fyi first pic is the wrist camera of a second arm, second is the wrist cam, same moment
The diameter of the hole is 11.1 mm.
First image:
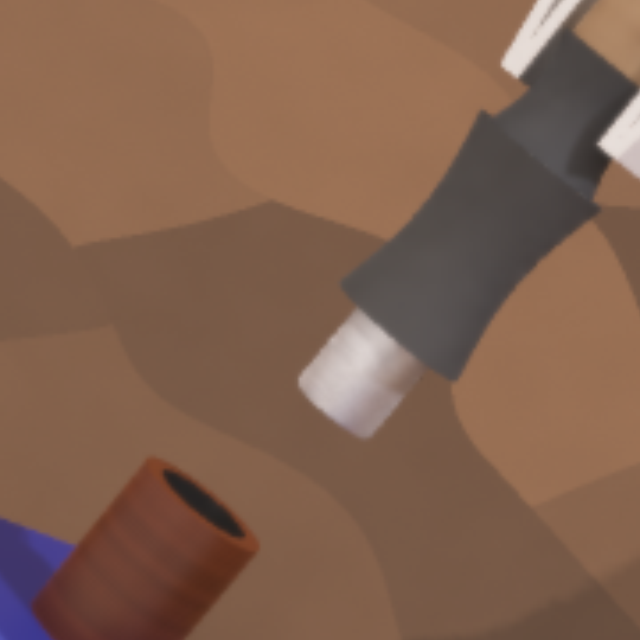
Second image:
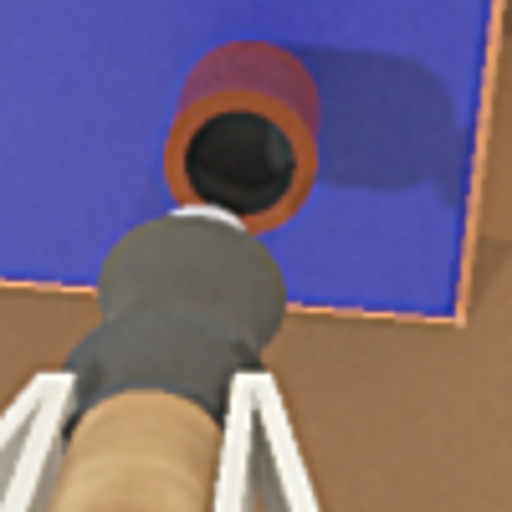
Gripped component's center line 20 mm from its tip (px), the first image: (456, 261)
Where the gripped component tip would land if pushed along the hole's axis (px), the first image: (236, 526)
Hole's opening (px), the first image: (203, 504)

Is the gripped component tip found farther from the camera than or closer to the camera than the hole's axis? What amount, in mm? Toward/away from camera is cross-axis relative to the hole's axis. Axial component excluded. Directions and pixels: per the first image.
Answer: 1.9 mm farther

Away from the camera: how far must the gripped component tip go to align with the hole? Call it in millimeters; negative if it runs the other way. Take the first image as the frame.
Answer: -1.9
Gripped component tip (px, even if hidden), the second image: (202, 254)
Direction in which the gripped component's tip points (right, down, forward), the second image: [-0.02, -0.36, 0.93]

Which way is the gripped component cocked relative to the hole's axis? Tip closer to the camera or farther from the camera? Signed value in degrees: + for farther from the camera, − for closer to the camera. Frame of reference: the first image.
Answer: +0.9
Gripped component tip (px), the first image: (332, 410)
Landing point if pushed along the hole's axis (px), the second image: (214, 199)
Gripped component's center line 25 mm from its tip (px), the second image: (176, 358)
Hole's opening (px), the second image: (240, 163)

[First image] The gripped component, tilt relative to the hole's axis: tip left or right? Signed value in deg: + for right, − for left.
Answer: -0.2

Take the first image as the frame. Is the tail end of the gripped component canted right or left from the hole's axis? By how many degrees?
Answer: 0.2° right
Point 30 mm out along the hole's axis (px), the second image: (220, 270)
